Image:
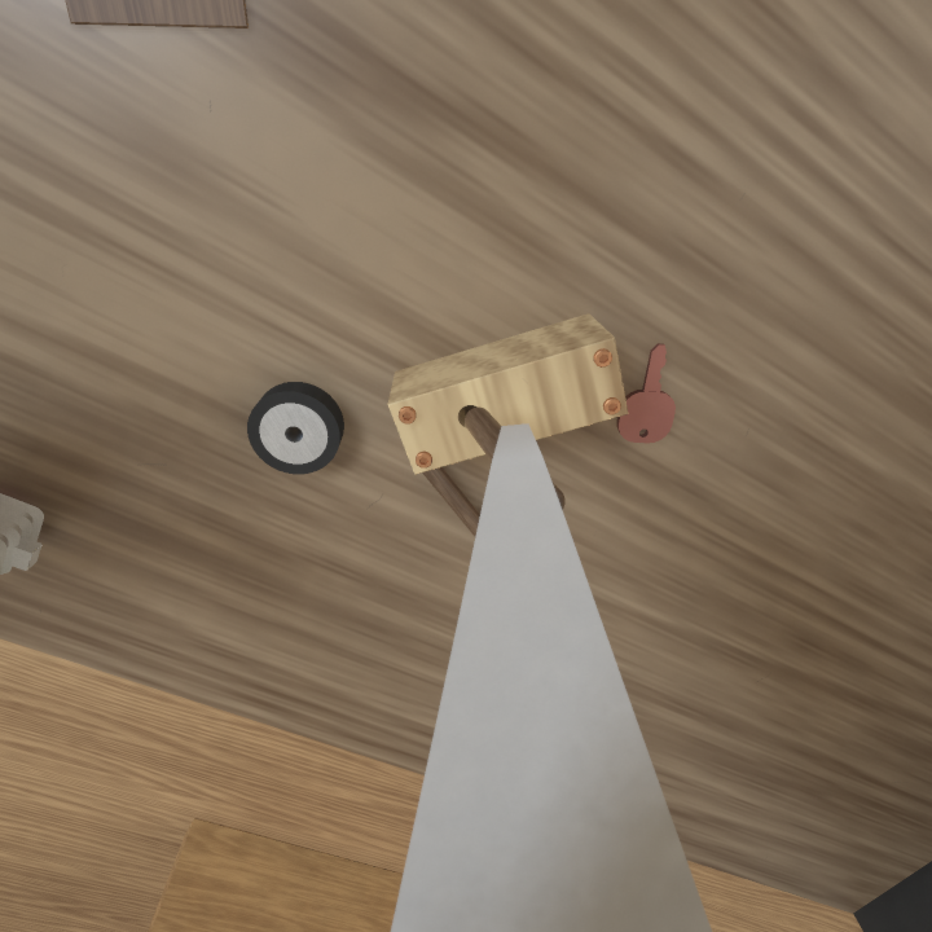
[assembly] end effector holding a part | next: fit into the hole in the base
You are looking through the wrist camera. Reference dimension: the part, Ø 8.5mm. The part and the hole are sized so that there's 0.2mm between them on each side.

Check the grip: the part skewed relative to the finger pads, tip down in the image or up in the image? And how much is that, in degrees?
down, 5.7°
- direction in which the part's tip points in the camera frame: [-0.23, -0.35, 0.91]
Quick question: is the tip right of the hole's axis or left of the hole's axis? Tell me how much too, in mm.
right, 2 mm
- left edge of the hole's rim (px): (457, 418)
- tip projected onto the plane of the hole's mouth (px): (473, 394)
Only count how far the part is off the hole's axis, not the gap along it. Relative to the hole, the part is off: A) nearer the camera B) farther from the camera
A
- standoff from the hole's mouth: 24 mm
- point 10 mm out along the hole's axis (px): (471, 427)
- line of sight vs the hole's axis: 22.4°
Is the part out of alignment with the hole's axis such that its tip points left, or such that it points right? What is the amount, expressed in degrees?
left, 10.9°
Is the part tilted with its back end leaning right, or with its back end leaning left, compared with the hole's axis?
right
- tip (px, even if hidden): (477, 419)
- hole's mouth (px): (470, 416)
